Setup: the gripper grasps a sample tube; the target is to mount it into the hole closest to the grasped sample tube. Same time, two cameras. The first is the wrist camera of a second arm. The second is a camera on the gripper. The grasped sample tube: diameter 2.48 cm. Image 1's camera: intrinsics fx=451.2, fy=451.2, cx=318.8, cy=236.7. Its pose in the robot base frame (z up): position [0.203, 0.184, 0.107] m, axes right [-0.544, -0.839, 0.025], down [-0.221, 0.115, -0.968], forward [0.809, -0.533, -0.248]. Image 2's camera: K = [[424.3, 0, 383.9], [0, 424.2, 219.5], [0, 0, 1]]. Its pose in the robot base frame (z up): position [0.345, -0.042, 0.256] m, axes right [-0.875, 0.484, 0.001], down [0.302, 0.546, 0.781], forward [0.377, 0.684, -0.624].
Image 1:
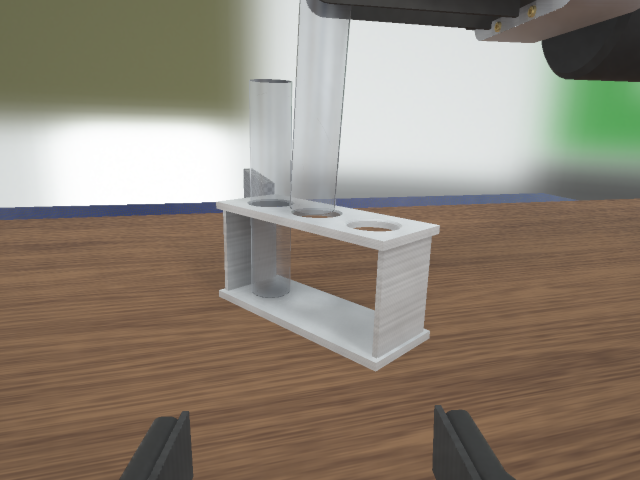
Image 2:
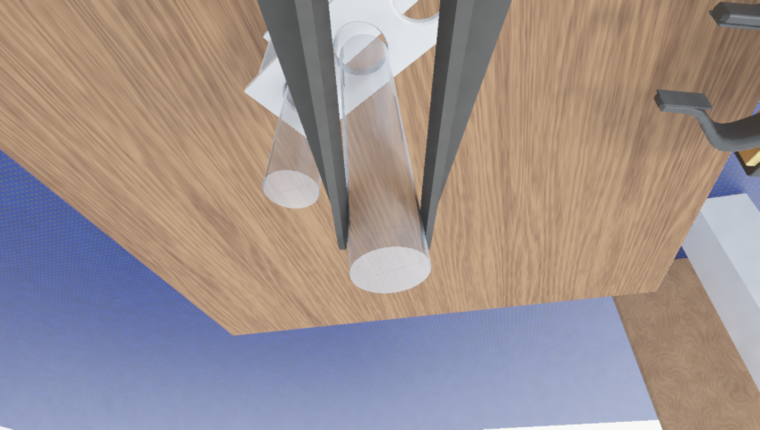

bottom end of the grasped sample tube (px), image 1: (312, 209)
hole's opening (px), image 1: (316, 212)
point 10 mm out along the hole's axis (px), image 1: (317, 194)
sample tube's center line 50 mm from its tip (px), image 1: (318, 115)
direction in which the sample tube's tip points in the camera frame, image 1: [-0.07, 0.94, 0.33]
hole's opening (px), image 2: (359, 49)
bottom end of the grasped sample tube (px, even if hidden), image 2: (364, 57)
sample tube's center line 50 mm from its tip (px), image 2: (371, 117)
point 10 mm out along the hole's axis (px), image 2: (358, 60)
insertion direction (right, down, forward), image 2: [0.00, -0.78, 0.62]
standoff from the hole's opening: 2.3 mm
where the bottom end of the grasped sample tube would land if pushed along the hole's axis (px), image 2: (364, 54)
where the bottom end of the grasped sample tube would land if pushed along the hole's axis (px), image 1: (312, 213)
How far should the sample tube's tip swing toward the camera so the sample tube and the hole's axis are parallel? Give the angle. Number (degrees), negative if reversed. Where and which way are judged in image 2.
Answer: 2.6
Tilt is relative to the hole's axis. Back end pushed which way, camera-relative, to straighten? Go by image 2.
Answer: Away from the camera.
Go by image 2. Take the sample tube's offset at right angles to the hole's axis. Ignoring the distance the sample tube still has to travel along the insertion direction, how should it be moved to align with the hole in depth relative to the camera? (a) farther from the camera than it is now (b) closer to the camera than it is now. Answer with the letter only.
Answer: b
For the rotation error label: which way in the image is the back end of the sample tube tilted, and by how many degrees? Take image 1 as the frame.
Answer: Right, 2.4°
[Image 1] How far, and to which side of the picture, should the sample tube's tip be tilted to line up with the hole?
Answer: 2.4° to the right
